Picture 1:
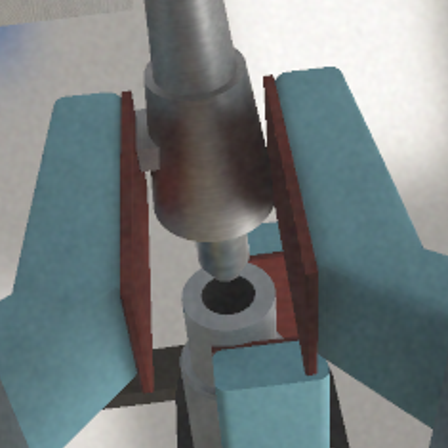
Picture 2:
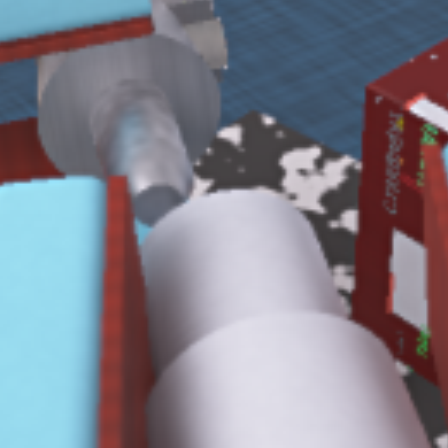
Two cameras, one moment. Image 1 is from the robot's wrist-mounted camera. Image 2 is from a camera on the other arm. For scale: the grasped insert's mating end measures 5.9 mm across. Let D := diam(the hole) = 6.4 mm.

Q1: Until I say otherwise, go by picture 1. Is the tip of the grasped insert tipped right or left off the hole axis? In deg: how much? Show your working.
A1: Tip at (225, 270)
30 mm back along its center line: (193, 62)
If it were straight, that would be at (204, 58)
The difference has a component of 11.1 px left
At about 10.41 px/mm, that's 11.1 / 10.41 = 1.1 mm
Its back end leans asin(1.1 / 30) = 2° that way, so its tip points right
Answer: 2° right
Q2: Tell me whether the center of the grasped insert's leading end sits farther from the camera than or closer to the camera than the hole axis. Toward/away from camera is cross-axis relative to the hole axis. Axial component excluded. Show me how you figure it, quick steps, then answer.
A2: Picture 1: tip at (225, 270), hole at (228, 294)
Picture 2: tip at (157, 205), hole at (226, 268)
Let g be the gap along the axis, d the offset away from picture 1's camera, and s the offset to the right in picture 1
s ≈ 0.0 mm
In picture 1 it looks 2.8 mm out along the axis: 0.66 g + 0.75 d = 2.8
In picture 2 it looks -3.1 mm across the axis (right is positive): 0.99 d + 0.13 s = -3.1
Solving: g = 7.8 mm, d = -3.1 mm
Answer: closer
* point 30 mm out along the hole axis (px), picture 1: (209, 104)
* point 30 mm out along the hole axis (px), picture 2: (151, 32)
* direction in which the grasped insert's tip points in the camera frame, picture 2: [0.20, 0.49, -0.85]
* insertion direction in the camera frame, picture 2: [0.19, 0.52, -0.83]
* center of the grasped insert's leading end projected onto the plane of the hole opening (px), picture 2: (177, 278)
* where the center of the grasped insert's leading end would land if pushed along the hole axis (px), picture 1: (230, 312)
